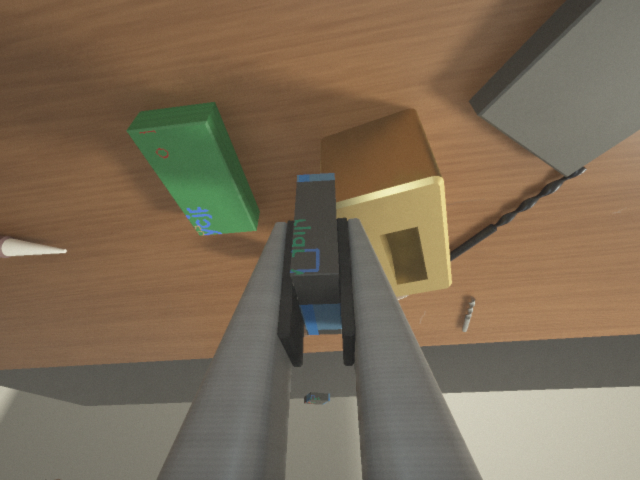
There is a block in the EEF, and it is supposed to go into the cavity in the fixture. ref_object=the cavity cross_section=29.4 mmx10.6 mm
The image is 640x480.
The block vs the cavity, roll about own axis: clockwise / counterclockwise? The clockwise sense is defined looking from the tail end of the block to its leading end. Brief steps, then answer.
Across its leading end, its midline runs from [304, 216] to [336, 214]
Matched to the cavity, that would run from [305, 219] to [335, 211]
So it's rolled about 17° clockwise
=> Clockwise
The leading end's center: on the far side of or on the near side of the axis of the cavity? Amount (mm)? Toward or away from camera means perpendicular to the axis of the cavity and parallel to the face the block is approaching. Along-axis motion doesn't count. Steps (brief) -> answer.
Leading end at [320, 215], cavity at [406, 259]
Gap along the axis ≈ 0.1 mm
Pushed straight in, it lands at [320, 214]
Its miss has a component of 54.3 px to the near side
Scale that way ≈ 2.16 px/mm
Offset = 54.3 / 2.16 = 25.1 mm
=> 25.1 mm to the near side
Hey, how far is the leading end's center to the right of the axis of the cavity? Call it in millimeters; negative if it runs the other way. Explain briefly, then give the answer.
Leading end at [320, 215], cavity at [406, 259]
Gap along the axis ≈ 0.1 mm
Pushed straight in, it lands at [320, 214]
Its miss has a component of 78.9 px left
Scale that way ≈ 3.55 px/mm
Offset = 78.9 / 3.55 = 22.2 mm
=> -22.2
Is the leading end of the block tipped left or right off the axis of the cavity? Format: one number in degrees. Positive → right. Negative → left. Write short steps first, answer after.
Leading end at [320, 215]
20 mm back along its center line: [320, 282]
If it were straight, that would be at [320, 282]
The difference has a component of 0.0 px right
At about 4.55 px/mm, that's 0.0 / 4.55 = 0.0 mm
Its tail end leans asin(0.0 / 20) = 0° that way
=> 0
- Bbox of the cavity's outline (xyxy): [379, 226, 428, 284]
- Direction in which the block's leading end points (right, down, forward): [0.00, -0.78, 0.62]
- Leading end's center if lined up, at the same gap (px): [406, 259]
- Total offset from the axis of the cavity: 33.5 mm
